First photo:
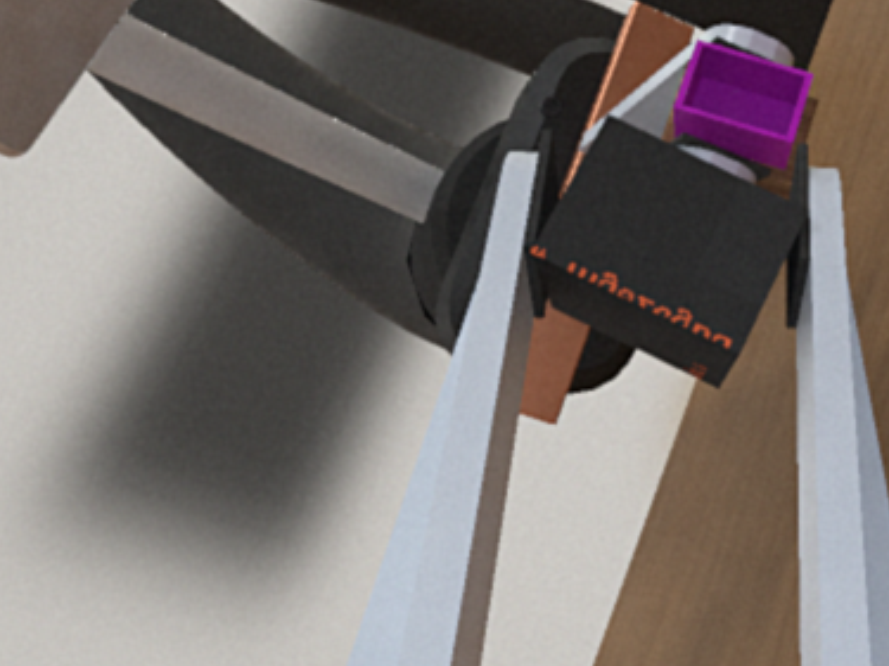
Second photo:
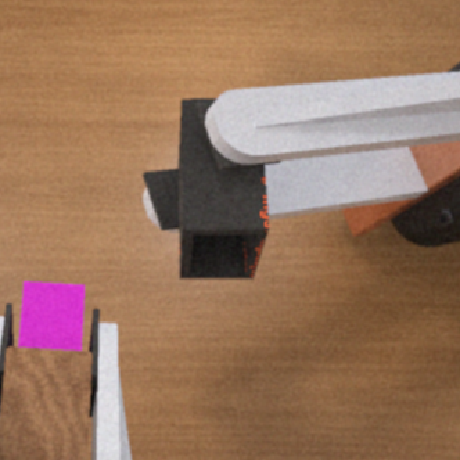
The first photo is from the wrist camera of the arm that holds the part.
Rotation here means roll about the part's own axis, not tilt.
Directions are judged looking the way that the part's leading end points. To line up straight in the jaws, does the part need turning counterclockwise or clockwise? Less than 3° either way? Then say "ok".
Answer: Counterclockwise
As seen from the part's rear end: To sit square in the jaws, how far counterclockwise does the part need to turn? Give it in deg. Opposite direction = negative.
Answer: 23
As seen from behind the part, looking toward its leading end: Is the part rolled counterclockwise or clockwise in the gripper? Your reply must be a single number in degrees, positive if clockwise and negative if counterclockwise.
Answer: 23
